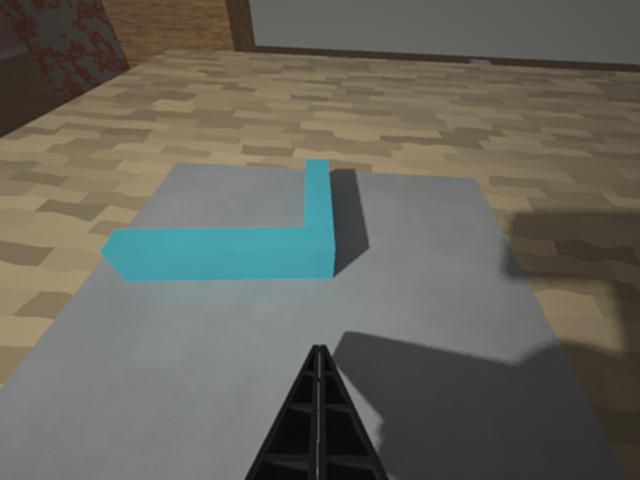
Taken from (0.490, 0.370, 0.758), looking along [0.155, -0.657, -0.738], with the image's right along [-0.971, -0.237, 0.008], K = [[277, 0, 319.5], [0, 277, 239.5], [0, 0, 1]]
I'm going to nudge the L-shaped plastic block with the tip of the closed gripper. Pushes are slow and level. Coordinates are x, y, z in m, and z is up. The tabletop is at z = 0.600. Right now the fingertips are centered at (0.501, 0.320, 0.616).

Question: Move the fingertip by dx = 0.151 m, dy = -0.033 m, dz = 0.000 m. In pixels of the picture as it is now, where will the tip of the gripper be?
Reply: (111, 251)

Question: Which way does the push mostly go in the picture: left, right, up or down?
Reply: left

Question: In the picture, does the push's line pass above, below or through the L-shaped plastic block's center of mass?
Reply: Below it

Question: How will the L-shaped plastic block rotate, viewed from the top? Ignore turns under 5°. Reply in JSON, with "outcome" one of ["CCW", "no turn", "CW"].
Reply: {"outcome": "CW"}

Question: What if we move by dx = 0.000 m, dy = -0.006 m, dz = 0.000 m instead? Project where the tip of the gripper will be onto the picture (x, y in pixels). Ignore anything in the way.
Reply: (322, 344)

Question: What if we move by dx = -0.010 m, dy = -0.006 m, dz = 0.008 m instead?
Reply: (342, 343)
